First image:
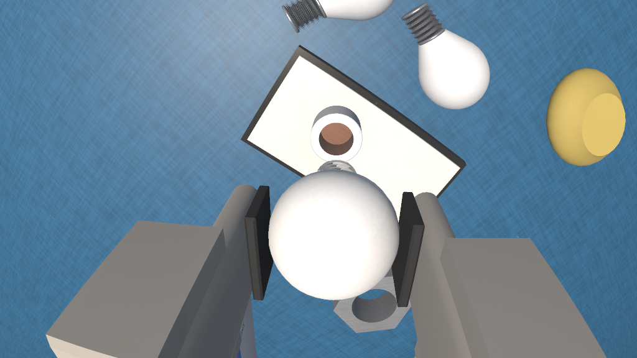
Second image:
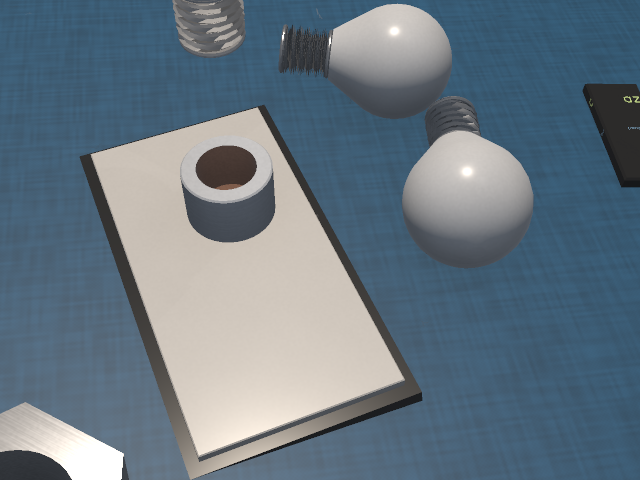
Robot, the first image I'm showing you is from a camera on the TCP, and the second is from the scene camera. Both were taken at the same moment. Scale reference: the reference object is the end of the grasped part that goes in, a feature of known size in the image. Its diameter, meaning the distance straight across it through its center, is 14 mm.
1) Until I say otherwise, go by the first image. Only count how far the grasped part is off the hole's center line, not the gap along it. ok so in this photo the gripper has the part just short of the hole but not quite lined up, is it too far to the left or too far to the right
too far to the right
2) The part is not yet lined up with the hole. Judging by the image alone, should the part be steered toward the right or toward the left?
Toward the left
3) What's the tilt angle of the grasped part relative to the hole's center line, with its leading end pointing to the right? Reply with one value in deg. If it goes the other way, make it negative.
0
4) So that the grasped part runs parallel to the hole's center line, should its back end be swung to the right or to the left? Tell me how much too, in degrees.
0°
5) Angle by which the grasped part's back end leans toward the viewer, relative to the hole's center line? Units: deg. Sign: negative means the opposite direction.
0
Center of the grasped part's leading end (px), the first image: (336, 178)
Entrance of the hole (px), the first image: (336, 139)
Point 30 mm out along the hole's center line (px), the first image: (334, 167)
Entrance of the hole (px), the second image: (226, 167)
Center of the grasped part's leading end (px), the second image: (212, 37)
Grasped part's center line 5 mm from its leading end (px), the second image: (210, 17)
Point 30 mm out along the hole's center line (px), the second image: (214, 69)
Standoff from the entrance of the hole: 38.9 mm
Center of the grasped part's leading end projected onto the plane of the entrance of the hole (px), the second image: (228, 169)
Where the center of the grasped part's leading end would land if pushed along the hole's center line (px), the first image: (338, 139)
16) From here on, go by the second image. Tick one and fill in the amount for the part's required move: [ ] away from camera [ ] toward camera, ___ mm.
Away from camera, 0.7 mm
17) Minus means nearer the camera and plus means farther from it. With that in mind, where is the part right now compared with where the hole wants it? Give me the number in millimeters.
-0.7 mm
